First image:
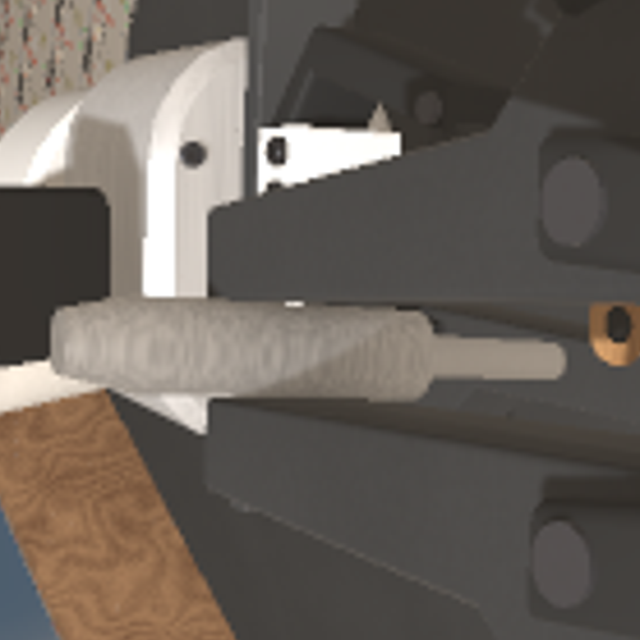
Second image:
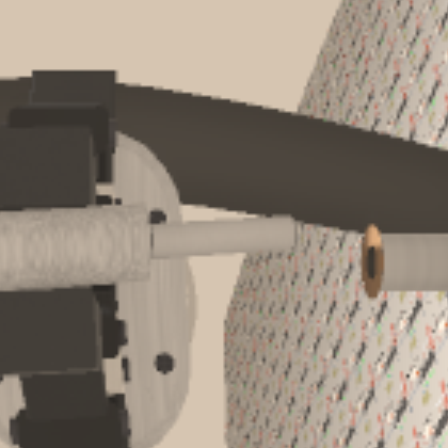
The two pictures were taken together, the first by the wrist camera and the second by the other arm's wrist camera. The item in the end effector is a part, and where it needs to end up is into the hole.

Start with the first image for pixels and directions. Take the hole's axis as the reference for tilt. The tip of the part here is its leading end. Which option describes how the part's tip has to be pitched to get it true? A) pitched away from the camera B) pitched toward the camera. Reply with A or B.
A
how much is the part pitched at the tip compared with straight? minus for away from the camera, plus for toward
+5.1°
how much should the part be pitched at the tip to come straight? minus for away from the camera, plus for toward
-5.1°
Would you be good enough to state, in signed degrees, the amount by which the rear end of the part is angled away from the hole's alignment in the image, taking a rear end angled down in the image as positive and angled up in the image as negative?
-5.1°
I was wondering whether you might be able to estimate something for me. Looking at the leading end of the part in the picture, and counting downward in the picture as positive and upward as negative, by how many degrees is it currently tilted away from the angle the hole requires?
+5.1°
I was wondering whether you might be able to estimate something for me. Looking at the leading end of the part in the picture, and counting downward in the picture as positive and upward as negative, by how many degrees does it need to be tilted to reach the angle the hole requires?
-5.1°
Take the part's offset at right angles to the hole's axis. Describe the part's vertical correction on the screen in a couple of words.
Move it up
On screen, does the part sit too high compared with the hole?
No
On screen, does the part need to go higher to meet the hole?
Yes
